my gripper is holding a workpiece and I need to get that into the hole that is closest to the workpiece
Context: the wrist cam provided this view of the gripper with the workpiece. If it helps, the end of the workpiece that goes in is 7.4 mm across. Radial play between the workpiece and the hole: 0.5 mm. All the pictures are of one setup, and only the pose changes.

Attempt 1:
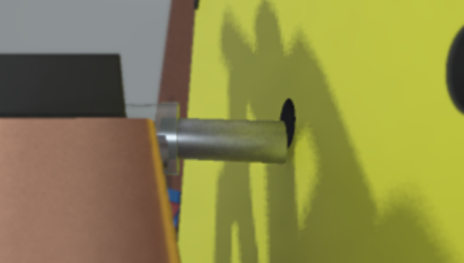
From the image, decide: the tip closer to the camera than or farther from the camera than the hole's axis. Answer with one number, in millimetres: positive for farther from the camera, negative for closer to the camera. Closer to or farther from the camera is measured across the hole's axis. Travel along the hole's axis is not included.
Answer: -2.8
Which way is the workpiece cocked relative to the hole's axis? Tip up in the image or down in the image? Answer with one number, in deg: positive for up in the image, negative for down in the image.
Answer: 5
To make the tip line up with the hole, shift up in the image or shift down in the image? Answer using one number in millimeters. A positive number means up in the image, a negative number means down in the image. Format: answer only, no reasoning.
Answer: 3.3
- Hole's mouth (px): x=287, y=123
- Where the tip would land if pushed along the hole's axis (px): x=290, y=143
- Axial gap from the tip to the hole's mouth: 1.1 mm

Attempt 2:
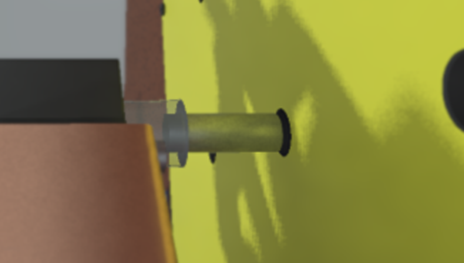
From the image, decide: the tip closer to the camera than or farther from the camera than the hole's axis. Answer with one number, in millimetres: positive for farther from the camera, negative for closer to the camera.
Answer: 0.0
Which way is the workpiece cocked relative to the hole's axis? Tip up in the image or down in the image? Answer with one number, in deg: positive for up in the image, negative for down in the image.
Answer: 0
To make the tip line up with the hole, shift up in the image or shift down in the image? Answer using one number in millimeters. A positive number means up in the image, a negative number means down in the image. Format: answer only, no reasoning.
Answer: 0.0
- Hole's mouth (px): x=282, y=132
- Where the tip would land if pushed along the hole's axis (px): x=282, y=132
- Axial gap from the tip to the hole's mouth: 1.2 mm

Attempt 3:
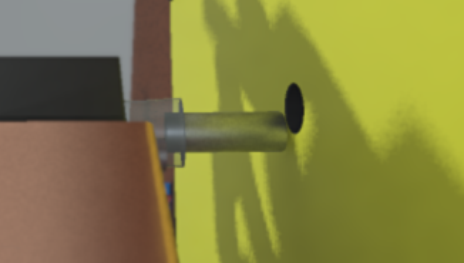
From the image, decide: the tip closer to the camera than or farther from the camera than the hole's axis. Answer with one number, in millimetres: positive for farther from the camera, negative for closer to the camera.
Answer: 4.1
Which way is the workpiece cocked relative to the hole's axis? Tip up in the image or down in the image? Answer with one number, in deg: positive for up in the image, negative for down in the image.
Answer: 2
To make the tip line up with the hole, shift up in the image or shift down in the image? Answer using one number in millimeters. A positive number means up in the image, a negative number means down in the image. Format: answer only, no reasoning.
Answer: 4.2
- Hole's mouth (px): x=294, y=108
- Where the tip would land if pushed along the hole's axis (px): x=286, y=131
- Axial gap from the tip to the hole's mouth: 0.9 mm

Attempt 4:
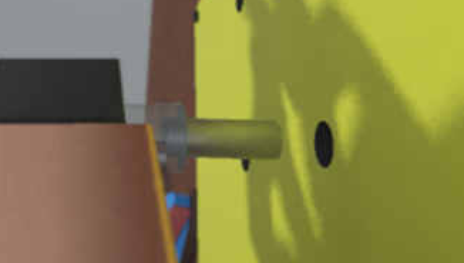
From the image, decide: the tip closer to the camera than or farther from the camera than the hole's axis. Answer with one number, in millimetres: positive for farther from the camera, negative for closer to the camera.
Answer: -3.5
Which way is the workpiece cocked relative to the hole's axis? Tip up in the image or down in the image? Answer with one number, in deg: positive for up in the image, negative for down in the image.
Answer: 1
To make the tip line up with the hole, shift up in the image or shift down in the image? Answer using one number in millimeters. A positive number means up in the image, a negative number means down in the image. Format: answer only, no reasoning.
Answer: -0.4
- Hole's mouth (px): x=323, y=144
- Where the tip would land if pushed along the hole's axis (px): x=331, y=142
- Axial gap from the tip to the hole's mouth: 10.5 mm

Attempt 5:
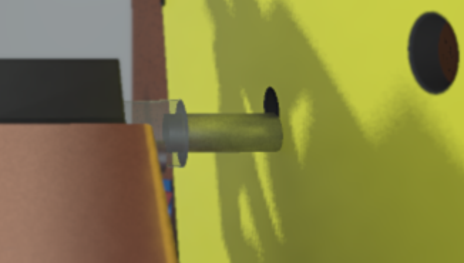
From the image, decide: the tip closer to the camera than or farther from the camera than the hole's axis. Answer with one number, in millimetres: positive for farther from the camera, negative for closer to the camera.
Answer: -2.3
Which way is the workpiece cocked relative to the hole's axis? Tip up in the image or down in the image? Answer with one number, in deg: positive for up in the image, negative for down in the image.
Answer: -1
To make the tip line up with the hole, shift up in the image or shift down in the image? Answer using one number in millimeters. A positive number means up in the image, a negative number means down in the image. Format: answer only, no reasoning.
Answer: 4.4
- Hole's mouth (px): x=271, y=109
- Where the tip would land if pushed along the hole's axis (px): x=277, y=132
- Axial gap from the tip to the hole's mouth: 0.2 mm

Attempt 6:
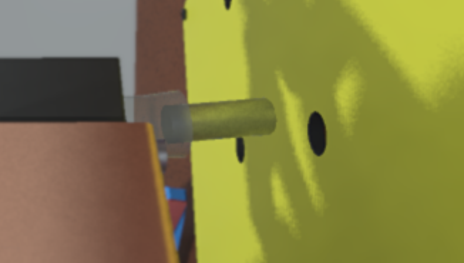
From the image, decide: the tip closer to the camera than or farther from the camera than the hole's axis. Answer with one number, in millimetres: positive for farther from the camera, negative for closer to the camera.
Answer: -3.8
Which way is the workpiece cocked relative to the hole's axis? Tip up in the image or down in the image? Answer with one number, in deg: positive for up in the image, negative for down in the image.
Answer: 4
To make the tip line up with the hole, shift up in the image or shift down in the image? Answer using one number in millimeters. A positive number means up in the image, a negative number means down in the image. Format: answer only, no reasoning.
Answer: -3.6
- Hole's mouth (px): x=316, y=133
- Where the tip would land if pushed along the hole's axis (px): x=323, y=115
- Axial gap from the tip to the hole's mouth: 11.4 mm

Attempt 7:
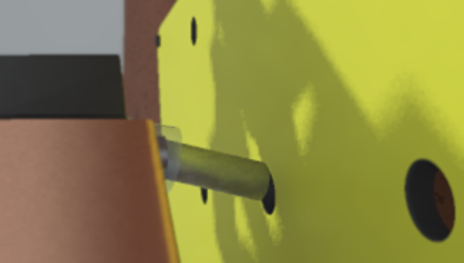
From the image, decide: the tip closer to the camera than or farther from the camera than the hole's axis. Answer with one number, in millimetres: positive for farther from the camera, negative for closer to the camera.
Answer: -5.3
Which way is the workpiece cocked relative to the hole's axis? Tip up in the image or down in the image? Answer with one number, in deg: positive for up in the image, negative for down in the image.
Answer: -13
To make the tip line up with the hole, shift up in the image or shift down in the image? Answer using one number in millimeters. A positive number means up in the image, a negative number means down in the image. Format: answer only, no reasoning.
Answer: -1.9
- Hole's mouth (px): x=267, y=191
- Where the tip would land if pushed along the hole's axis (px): x=275, y=181
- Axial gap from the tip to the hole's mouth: 2.8 mm

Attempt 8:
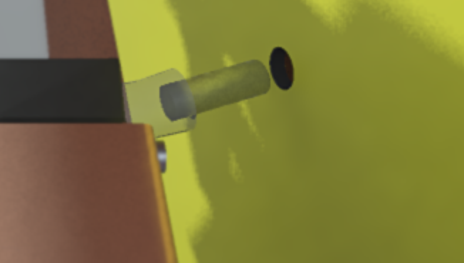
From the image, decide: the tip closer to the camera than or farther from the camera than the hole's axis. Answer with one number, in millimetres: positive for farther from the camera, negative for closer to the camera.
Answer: 1.0
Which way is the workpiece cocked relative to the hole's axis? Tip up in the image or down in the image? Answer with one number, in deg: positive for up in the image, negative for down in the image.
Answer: 7
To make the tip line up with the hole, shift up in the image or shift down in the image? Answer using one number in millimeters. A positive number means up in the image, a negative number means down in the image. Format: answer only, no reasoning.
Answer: 0.9
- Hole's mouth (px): x=281, y=68
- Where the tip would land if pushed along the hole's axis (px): x=279, y=73
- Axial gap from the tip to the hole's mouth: 4.4 mm
